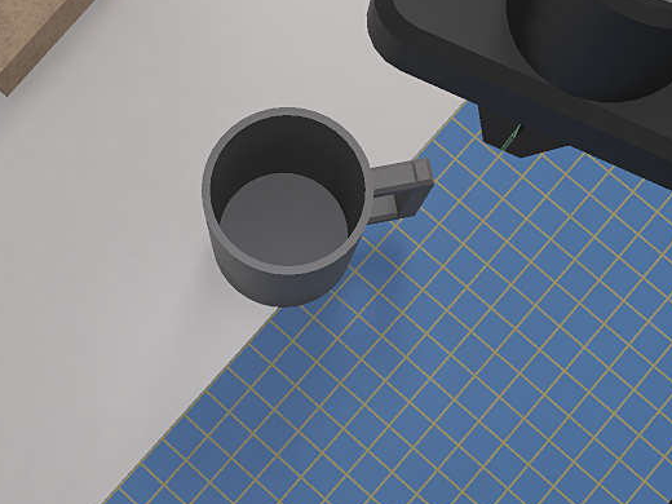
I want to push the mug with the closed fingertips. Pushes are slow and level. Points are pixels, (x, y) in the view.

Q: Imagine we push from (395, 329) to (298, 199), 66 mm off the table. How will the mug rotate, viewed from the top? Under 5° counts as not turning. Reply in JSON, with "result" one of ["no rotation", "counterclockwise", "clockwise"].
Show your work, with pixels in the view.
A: In the view, it goes mostly up.
The center of mass is at (298, 215). Projected to the push's height, it's at (300, 203).
The push's line passes through the center of mass.
Pushing up, through the center of mass, slides it with almost no turn.
Answer: {"result": "no rotation"}
